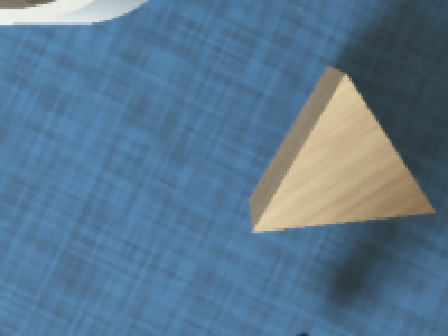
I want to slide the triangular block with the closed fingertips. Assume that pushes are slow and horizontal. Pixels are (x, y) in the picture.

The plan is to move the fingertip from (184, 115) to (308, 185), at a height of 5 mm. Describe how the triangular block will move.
It slides, and turns counterclockwise by about 45° (seen from above).
